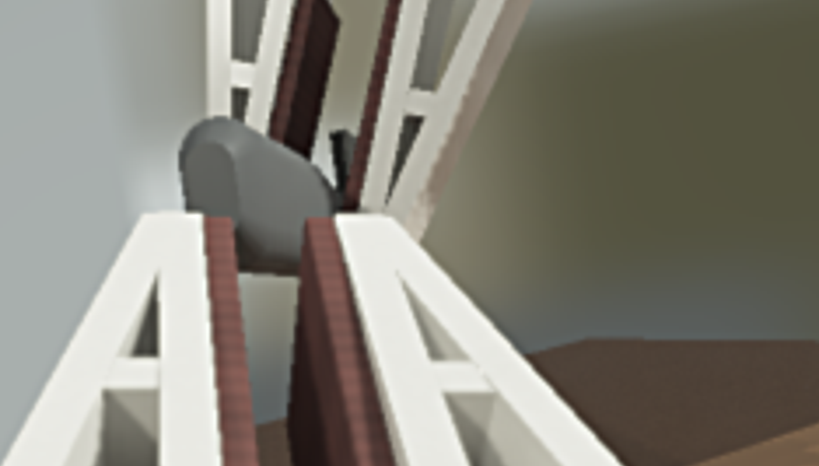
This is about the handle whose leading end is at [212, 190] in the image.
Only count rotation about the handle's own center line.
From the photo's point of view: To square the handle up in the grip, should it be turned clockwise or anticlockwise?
Clockwise
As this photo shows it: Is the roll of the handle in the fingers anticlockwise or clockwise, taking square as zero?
Anticlockwise
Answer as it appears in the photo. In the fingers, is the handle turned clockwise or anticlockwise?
Anticlockwise
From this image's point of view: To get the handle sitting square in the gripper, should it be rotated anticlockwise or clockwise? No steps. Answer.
Clockwise
